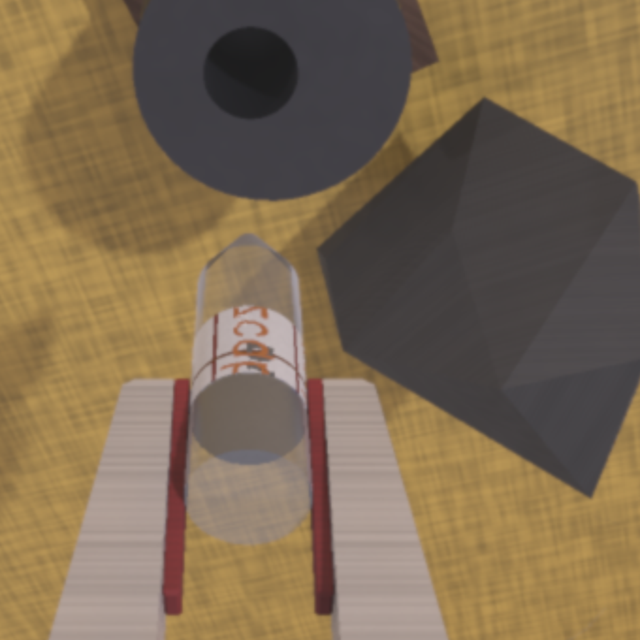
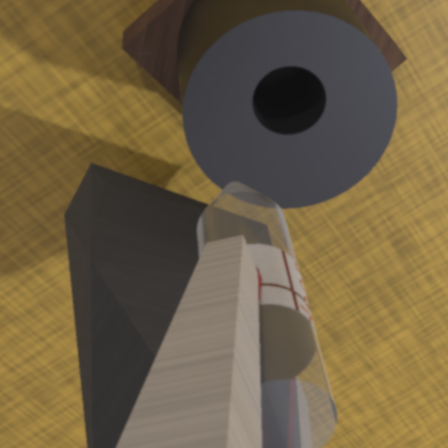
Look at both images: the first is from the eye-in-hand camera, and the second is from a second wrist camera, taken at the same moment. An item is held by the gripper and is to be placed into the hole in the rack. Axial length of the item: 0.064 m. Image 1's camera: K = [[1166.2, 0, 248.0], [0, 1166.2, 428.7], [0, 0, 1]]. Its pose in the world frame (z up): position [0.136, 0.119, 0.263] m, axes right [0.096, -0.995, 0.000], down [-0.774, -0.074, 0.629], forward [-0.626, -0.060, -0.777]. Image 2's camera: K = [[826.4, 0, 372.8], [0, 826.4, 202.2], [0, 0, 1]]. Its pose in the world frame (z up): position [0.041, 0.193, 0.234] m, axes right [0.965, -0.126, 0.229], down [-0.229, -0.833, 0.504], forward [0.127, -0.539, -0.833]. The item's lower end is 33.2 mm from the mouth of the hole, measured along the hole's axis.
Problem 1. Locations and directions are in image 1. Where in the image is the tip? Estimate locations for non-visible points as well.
[248, 243]

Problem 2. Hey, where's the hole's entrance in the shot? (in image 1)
[250, 74]

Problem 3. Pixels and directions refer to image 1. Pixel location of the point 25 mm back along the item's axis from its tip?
[248, 325]

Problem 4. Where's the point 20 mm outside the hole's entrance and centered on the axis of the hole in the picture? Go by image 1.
[250, 120]

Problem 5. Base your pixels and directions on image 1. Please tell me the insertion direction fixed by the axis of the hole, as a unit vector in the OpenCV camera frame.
[0.00, -0.63, 0.78]

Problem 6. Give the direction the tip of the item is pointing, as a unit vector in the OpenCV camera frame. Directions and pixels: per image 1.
[0.00, -0.63, 0.78]

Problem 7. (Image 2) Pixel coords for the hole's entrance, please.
[289, 101]

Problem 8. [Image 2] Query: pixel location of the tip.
[234, 190]

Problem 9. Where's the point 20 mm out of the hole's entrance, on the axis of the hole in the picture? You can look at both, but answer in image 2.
[303, 138]

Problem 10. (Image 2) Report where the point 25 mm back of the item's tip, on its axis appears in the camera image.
[247, 261]

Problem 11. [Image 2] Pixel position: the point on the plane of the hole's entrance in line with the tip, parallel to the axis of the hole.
[222, 120]

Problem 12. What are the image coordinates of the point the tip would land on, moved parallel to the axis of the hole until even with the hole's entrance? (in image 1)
[248, 156]

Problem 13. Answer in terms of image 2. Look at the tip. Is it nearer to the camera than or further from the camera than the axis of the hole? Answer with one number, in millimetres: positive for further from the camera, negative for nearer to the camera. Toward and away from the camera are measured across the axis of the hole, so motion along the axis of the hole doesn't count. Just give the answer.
+1

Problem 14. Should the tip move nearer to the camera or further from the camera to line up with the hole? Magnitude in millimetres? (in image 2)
nearer, 1 mm

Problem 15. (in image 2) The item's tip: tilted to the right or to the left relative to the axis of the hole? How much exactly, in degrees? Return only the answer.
0 degrees

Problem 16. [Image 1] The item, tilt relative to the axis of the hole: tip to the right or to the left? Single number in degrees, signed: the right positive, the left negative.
0
